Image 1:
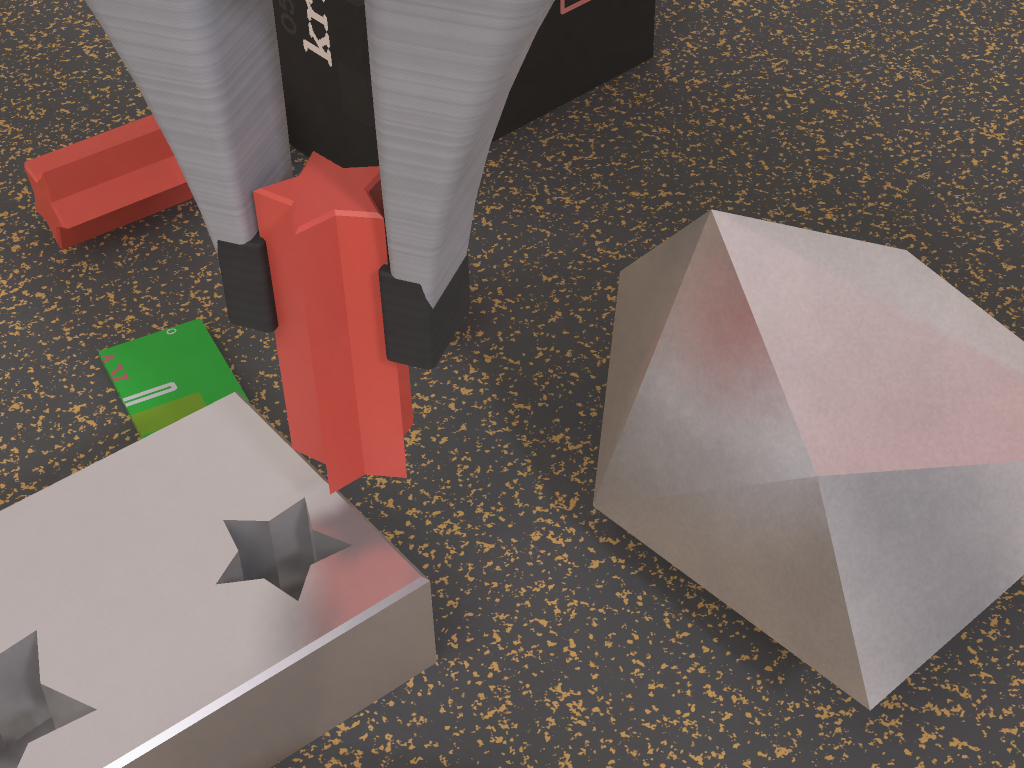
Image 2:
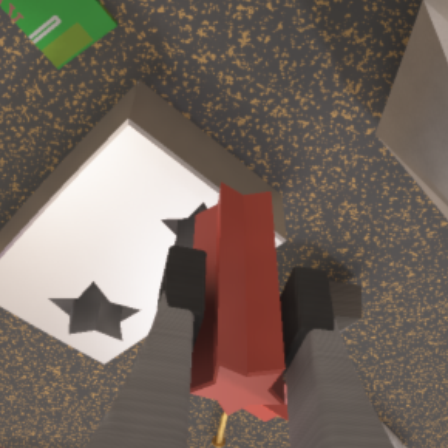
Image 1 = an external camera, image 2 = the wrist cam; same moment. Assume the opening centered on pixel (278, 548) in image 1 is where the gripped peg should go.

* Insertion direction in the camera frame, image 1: [0.02, 0.74, 0.67]
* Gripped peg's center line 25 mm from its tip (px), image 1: (345, 349)
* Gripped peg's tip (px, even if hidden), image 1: (357, 452)
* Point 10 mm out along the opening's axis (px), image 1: (272, 510)
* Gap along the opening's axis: 9.0 mm
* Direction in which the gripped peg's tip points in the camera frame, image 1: [0.02, 0.74, 0.67]
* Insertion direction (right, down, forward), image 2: [0.00, -0.65, 0.76]
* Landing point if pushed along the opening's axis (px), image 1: (361, 486)
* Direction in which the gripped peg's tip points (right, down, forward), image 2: [0.00, -0.65, 0.76]
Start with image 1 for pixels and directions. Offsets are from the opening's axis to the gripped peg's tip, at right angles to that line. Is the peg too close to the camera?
No.
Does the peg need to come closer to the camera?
Yes.
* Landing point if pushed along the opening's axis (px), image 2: (237, 191)
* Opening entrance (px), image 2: (198, 233)
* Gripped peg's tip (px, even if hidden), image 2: (237, 211)
